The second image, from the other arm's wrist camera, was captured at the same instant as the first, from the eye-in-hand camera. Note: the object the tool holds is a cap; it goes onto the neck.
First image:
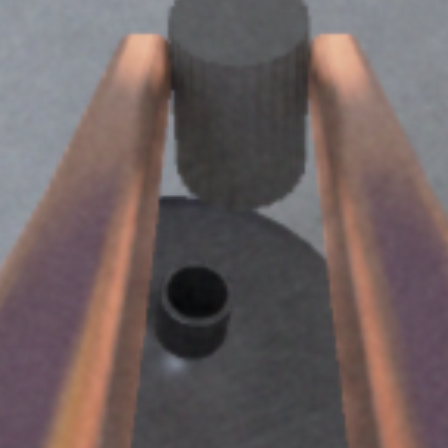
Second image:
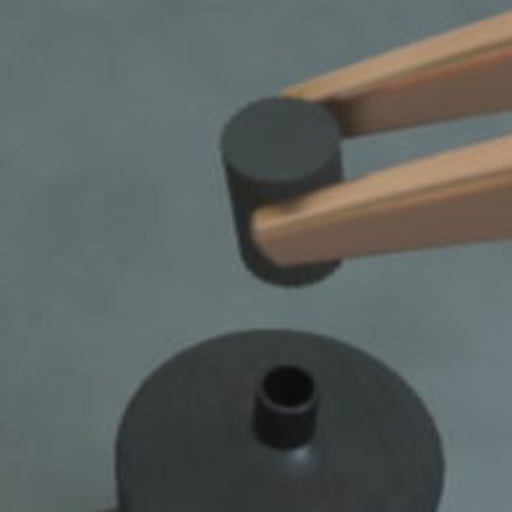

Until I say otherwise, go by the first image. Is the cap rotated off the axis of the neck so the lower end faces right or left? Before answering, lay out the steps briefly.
Lower end at (241, 162)
20 mm back along its center line: (239, 48)
If it were straight, that would be at (260, 65)
The difference has a component of 24.5 px left
At about 8.36 px/mm, that's 24.5 / 8.36 = 2.9 mm
Its top leans asin(2.9 / 20) = 8° that way, so its lower end points right
=> Right
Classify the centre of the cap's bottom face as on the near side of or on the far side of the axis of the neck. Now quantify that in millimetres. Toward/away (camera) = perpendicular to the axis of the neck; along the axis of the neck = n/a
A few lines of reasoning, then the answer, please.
The first image: lower end at (241, 162), neck at (197, 292)
The second image: lower end at (293, 245), neck at (288, 386)
Let g be the gap along the axis, d the offset away from the first image's camera, and s the offset to the right in the first image
s ≈ 2.5 mm
In the first image it looks 17.6 mm out along the axis: 0.51 g + 0.86 d - 0.01 s = 17.6
In the second image it looks -1.6 mm across the axis (right is positive): -0.98 d + 0.19 s = -1.6
Solving: g = 31.0 mm, d = 2.1 mm
=> Far side, 2.1 mm
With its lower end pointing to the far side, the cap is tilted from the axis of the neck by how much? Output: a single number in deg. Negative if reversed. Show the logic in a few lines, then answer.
Lower end at (241, 162)
20 mm back along its center line: (239, 48)
If it were straight, that would be at (260, 65)
The difference has a component of 14.3 px to the far side
At about 6.35 px/mm, that's 14.3 / 6.35 = 2.3 mm
Its top leans asin(2.3 / 20) = 7° that way, so its lower end points to the near side
=> -7
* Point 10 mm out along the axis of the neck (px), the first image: (203, 257)
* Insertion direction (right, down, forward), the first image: [-0.12, 0.67, 0.73]
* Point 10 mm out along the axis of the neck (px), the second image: (292, 348)
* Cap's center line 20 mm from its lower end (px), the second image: (282, 160)
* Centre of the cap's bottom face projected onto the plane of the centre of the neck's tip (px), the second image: (280, 372)
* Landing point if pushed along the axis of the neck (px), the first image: (216, 283)
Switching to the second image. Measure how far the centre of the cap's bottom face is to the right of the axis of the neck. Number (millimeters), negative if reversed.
-1.6
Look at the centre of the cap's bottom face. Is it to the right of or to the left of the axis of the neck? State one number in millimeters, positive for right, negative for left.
-1.6
